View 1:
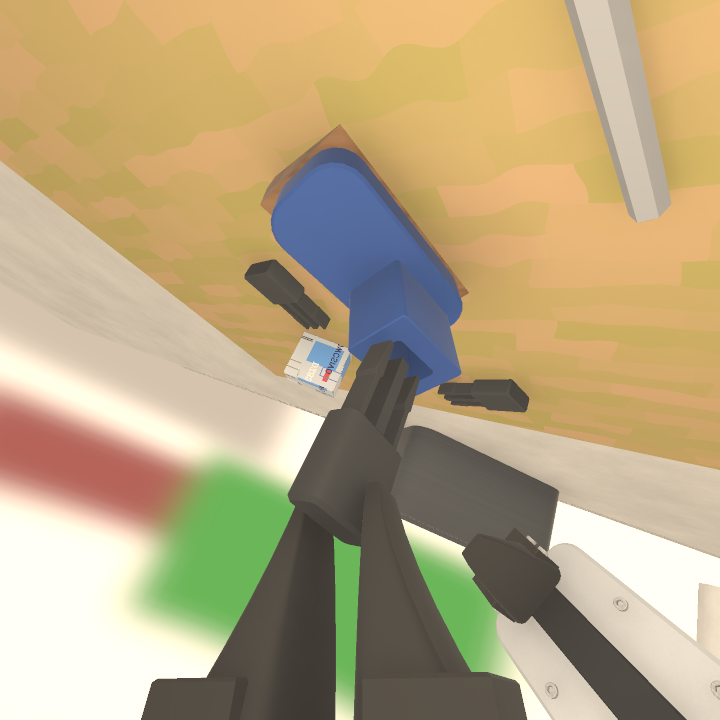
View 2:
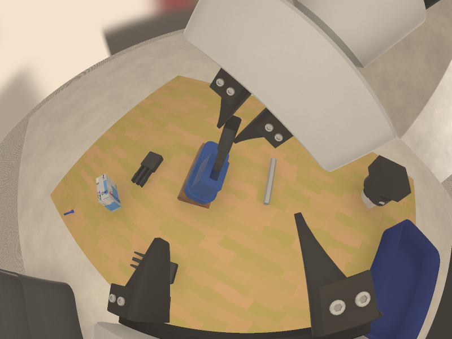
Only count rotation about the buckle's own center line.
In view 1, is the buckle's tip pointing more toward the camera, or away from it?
Away
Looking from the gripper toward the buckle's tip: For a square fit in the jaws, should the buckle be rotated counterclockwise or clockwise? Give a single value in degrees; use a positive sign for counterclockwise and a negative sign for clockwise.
-11.5
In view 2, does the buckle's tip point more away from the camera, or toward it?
Away
